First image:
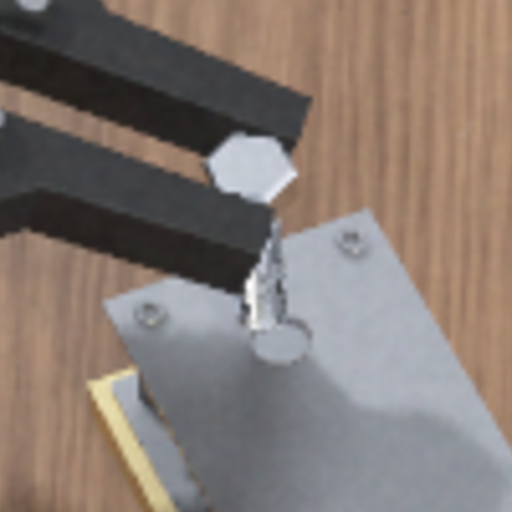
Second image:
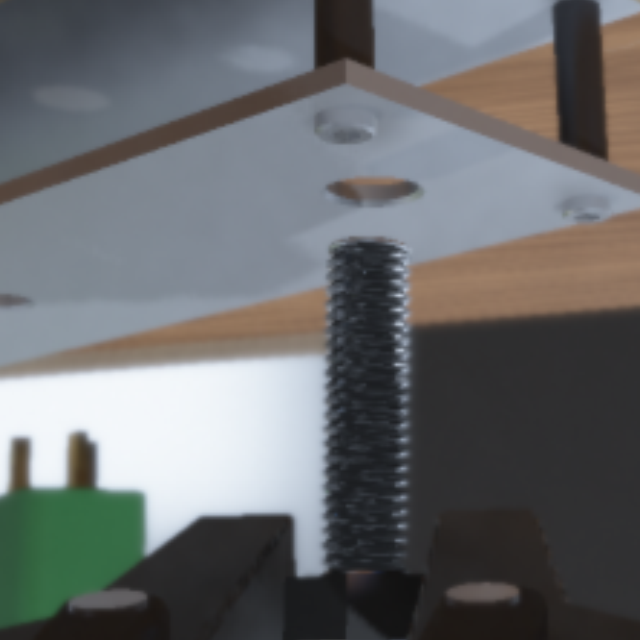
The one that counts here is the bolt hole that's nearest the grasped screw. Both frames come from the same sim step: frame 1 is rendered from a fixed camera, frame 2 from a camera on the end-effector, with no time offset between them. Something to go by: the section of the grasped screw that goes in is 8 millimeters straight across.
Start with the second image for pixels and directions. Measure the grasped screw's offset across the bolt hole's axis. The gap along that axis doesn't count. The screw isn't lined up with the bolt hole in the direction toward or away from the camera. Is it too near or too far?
Too near

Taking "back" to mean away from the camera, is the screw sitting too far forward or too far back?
too far forward

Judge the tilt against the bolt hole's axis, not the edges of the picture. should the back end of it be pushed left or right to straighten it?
right

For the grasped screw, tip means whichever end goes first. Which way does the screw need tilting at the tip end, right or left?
Left

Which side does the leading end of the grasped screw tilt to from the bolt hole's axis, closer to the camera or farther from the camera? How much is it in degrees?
1 degree farther
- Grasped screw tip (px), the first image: [261, 312]
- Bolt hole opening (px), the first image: [280, 338]
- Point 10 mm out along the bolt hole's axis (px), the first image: [279, 299]
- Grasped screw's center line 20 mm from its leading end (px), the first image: [254, 233]
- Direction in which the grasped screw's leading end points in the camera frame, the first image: [-0.02, 0.60, 0.80]
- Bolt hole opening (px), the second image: [373, 192]
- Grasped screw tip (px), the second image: [368, 247]
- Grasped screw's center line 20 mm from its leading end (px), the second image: [365, 462]
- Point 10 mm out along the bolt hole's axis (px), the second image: [374, 294]
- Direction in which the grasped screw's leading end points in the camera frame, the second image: [-0.02, -0.96, 0.28]
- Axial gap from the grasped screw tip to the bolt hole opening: 6 mm
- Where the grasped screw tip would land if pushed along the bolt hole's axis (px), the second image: [367, 183]
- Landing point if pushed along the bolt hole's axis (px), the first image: [262, 336]
